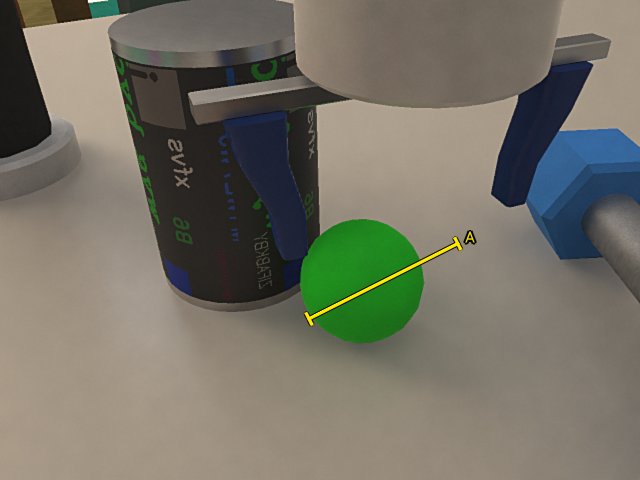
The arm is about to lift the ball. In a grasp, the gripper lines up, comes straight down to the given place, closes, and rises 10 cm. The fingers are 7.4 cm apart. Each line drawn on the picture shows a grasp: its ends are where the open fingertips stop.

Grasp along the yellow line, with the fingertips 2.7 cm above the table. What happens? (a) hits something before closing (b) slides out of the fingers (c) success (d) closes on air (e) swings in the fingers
c
